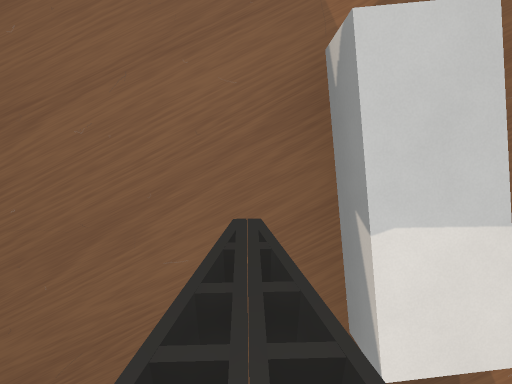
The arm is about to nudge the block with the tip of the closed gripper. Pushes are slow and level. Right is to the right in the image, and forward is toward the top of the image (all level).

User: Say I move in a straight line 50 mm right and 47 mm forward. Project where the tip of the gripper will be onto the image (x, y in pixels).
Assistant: (394, 100)

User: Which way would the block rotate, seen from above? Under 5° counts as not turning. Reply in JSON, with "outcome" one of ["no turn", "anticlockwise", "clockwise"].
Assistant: {"outcome": "clockwise"}
